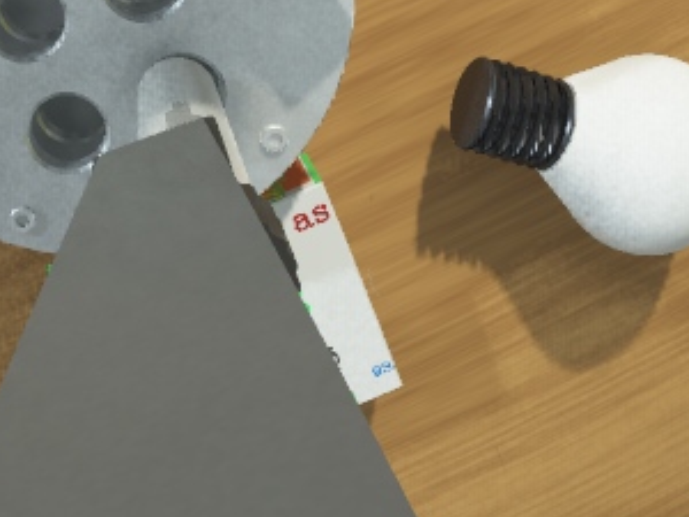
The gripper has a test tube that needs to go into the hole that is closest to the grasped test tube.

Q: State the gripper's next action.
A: Shift the test tube 1.8 mm right and 1.8 mm down in the image. Then slide it straight in.

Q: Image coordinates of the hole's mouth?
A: (183, 95)

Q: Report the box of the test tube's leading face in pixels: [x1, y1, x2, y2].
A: [141, 60, 212, 128]

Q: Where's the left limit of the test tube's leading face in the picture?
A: (141, 94)

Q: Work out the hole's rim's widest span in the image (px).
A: 79 px

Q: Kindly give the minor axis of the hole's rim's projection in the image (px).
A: 76 px

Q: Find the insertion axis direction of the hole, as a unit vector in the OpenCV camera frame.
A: [0.00, -0.37, 0.93]

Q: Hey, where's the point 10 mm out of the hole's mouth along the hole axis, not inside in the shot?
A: (185, 106)

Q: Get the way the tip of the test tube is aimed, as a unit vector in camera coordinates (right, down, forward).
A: [0.00, -0.37, 0.93]

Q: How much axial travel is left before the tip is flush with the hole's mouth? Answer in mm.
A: Can't tell exactly from nearly end-on: about 0 to 10 mm. A look from the side would settle it.

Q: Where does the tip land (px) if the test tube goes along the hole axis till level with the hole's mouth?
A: (175, 87)

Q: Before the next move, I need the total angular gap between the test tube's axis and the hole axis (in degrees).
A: 0°
